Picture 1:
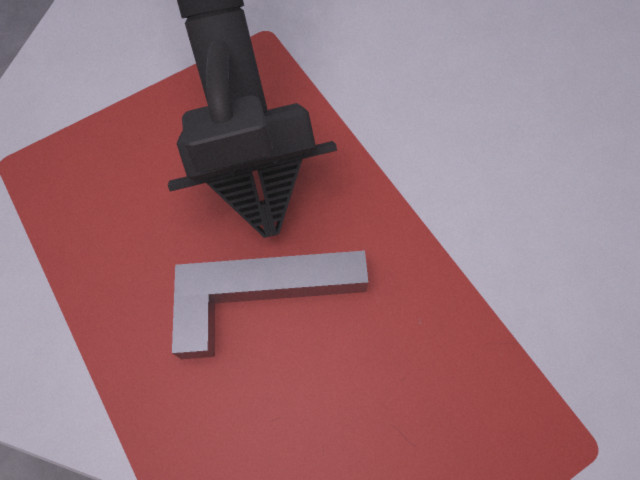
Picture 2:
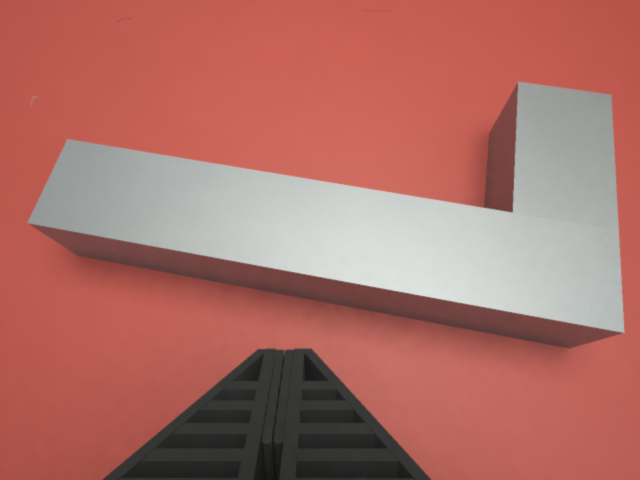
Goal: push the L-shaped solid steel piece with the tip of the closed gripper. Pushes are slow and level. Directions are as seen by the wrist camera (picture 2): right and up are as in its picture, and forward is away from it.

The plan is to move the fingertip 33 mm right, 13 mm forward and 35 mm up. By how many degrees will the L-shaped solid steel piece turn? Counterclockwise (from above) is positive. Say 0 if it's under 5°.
12

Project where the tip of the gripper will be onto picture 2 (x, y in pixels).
(410, 228)
